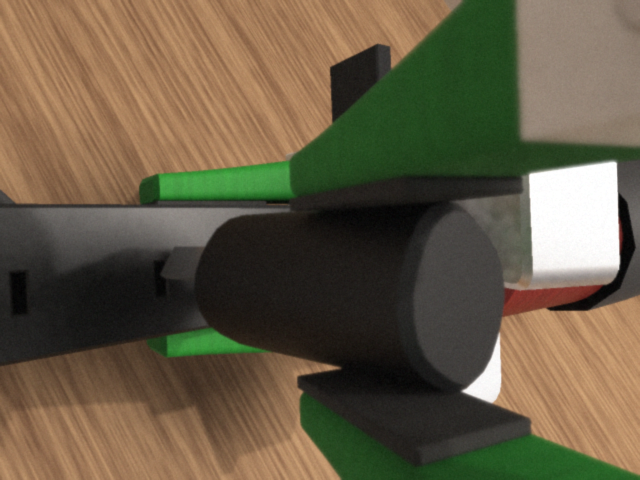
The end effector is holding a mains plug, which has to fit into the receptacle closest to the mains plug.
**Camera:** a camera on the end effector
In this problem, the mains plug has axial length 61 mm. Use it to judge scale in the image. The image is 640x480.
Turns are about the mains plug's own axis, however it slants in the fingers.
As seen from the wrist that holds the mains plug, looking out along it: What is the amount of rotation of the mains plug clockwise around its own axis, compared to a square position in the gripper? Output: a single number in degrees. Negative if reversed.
32
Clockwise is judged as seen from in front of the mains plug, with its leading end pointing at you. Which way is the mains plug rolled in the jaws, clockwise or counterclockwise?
counterclockwise
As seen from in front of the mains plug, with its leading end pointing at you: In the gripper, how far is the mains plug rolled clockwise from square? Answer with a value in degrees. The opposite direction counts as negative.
-32
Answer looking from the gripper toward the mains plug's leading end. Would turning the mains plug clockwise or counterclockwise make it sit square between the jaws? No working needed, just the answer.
counterclockwise
